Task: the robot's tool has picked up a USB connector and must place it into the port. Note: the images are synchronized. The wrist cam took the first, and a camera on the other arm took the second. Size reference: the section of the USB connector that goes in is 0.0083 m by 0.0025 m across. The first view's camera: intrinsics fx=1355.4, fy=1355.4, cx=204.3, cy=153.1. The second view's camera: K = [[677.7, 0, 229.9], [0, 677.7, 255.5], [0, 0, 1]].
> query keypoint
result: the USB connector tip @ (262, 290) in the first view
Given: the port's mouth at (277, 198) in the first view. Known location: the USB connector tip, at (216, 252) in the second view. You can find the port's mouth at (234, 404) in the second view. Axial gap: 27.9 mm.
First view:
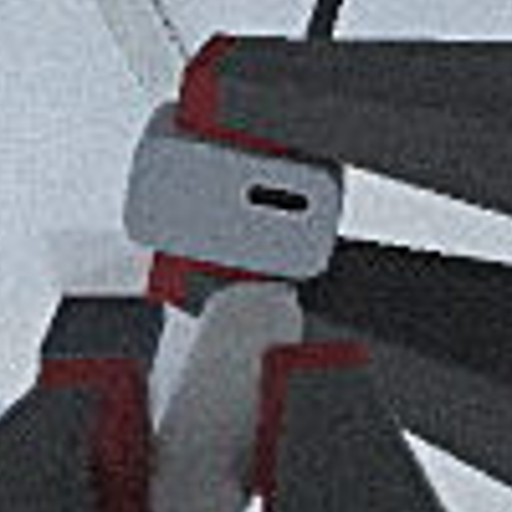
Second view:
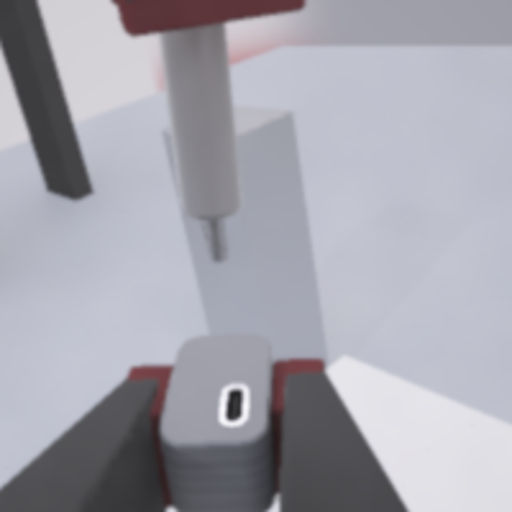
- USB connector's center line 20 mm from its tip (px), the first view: (235, 374)
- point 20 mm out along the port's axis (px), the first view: (266, 262)
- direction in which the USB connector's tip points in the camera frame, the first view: [0.18, -0.35, 0.92]
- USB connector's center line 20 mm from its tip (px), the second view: (200, 113)
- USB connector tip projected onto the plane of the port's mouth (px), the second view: (235, 405)
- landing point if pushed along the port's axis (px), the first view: (278, 198)

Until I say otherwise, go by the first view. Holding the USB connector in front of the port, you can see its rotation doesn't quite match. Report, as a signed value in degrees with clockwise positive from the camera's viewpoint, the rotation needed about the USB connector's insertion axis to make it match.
+16 degrees

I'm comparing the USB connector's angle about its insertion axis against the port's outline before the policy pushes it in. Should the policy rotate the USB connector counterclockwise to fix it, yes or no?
No.

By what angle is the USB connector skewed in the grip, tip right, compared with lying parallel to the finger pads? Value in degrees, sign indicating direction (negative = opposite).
6

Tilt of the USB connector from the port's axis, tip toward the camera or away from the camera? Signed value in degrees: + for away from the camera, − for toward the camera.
0

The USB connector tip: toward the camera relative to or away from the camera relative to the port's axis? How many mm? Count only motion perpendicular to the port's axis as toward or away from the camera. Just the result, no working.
0.1 mm toward

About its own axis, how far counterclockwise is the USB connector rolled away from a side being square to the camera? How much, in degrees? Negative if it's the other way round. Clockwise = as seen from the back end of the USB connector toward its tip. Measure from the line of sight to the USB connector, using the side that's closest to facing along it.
21
